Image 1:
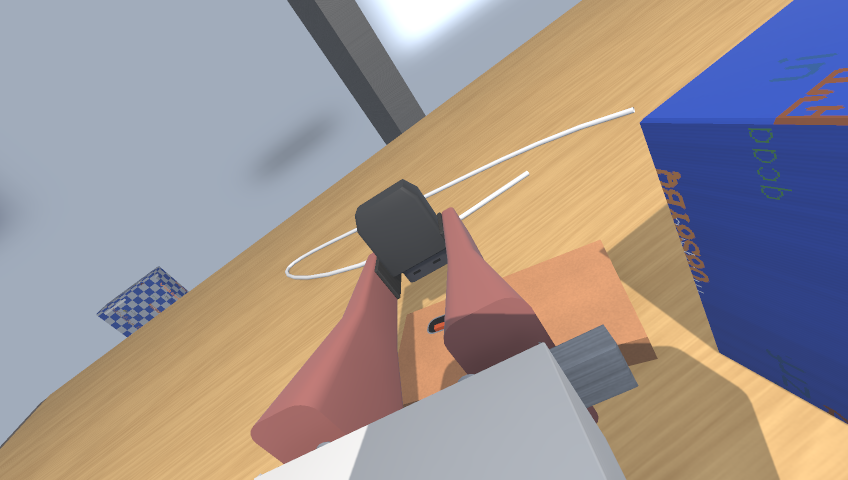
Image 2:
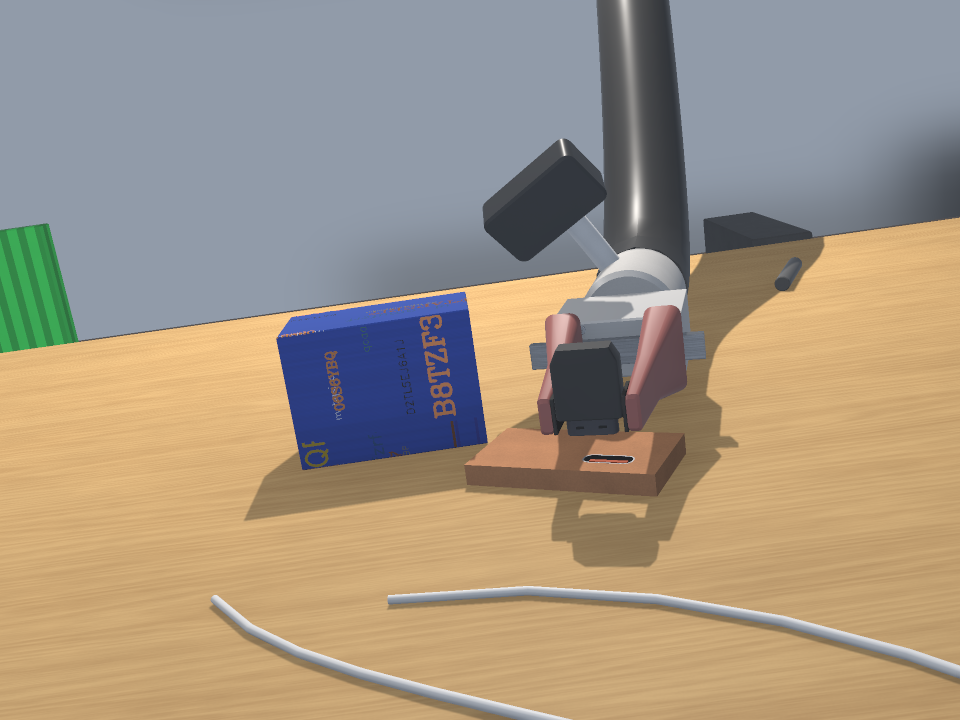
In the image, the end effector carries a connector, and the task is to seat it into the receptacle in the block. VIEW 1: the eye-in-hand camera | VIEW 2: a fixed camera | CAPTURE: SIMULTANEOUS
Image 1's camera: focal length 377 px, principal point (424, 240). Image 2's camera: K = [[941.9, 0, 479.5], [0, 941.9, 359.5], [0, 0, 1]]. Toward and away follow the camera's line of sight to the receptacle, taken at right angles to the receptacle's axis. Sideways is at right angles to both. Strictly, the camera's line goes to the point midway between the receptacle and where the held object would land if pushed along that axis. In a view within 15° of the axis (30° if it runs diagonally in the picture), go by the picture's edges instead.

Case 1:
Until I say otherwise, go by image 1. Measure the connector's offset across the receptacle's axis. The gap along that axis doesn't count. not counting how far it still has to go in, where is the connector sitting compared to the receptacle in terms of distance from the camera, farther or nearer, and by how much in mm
farther, 12.8 mm
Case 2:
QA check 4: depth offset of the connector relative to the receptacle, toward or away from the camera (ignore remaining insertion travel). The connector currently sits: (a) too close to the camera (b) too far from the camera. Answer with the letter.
b
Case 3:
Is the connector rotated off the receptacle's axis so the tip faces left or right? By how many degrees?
left, 0.6°
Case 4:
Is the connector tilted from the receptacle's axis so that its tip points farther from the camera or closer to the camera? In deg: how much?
closer, 1.1°
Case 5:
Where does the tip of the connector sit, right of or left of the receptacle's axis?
right
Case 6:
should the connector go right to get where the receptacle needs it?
no
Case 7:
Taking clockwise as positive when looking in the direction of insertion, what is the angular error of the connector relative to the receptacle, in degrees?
-11.1°
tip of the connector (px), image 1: (431, 268)
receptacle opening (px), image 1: (451, 319)
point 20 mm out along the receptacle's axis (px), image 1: (425, 286)
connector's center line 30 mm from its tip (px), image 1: (391, 214)
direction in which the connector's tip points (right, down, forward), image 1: [0.53, 0.75, 0.40]
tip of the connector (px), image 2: (593, 432)
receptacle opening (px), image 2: (608, 459)
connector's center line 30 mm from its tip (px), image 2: (585, 365)
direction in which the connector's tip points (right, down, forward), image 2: [0.15, 0.95, 0.27]
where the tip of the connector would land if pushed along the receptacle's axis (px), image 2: (598, 471)
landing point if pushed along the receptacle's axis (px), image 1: (452, 296)
